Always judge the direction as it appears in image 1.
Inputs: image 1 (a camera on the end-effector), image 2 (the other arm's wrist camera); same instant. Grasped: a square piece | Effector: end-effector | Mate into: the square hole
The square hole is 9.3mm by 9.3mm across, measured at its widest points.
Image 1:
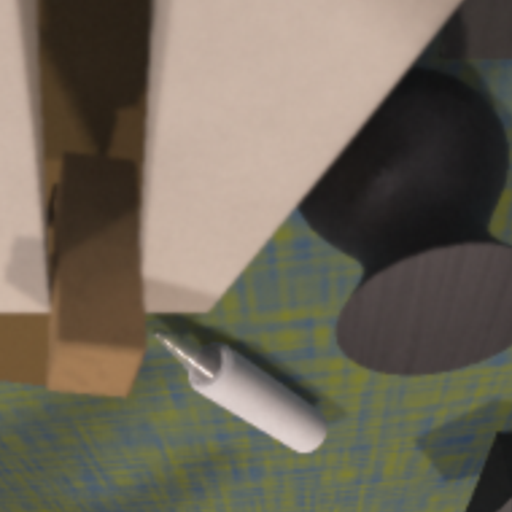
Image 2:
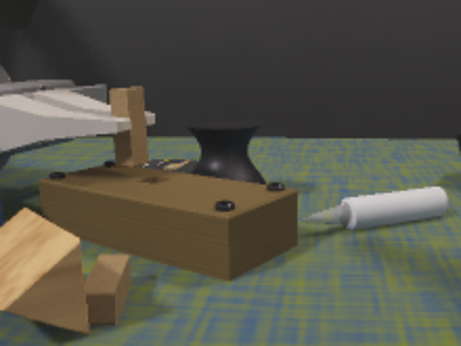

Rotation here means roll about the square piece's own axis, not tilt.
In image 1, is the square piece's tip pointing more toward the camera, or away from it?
away

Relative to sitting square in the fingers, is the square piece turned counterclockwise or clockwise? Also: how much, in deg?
clockwise, 10 degrees
